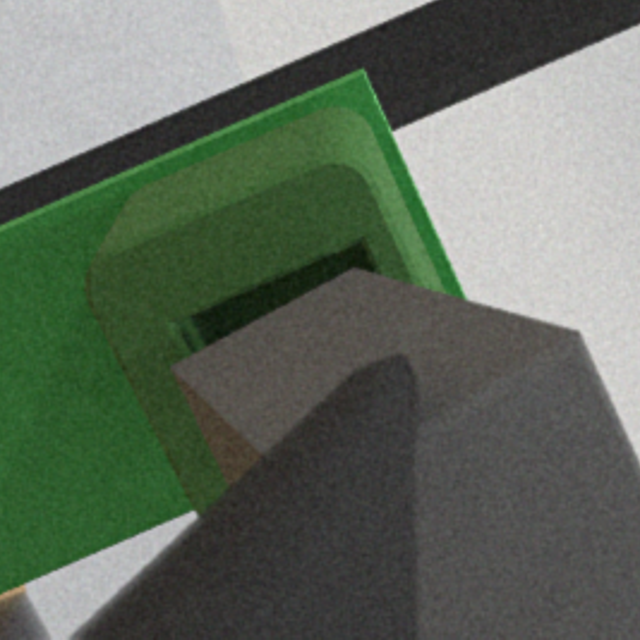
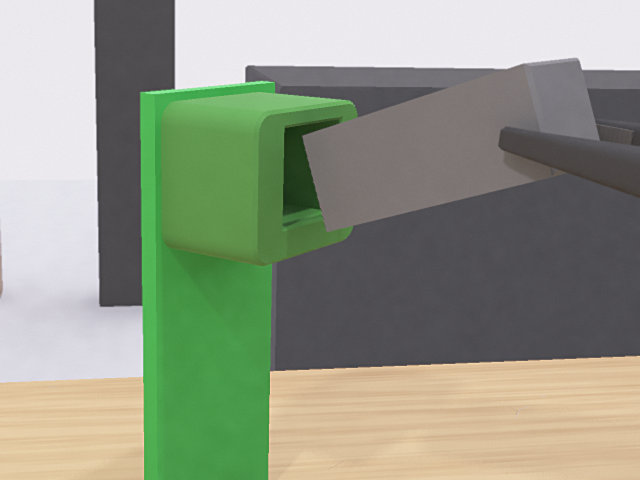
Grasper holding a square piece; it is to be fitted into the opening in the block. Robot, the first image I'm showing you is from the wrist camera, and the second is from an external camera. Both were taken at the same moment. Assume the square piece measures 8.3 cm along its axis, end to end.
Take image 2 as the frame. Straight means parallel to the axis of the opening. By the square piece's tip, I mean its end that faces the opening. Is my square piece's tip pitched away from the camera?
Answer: Yes.
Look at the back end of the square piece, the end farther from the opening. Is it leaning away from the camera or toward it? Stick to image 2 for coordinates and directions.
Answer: Toward it
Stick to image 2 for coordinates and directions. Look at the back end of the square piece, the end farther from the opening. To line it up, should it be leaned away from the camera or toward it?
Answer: Away
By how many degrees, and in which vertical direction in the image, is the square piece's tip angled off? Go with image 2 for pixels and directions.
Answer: 18° down
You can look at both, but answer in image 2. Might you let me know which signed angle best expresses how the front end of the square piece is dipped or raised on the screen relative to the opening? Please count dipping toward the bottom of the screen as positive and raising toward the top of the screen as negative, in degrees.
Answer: +18°
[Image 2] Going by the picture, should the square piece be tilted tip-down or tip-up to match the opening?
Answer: tip-up
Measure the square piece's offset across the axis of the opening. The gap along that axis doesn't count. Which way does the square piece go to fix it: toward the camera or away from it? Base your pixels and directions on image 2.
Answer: Toward the camera, 1.1 mm.
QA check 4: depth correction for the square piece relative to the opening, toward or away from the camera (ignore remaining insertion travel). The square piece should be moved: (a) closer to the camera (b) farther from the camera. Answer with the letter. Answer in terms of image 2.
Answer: a
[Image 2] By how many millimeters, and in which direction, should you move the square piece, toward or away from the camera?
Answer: 1.1 mm toward the camera
